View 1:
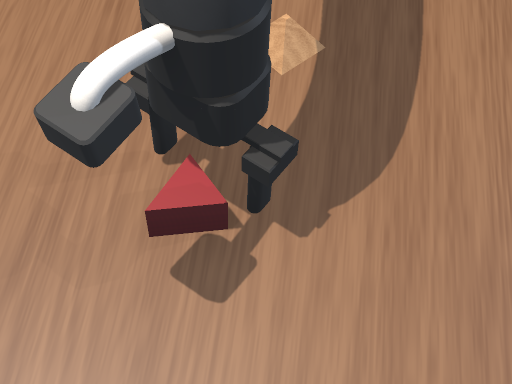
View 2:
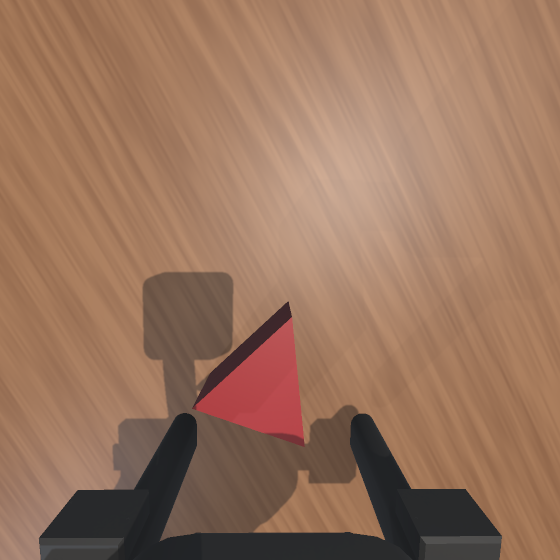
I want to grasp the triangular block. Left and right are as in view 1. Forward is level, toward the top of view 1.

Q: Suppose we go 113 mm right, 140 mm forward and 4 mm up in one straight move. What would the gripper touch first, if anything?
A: The pyramid
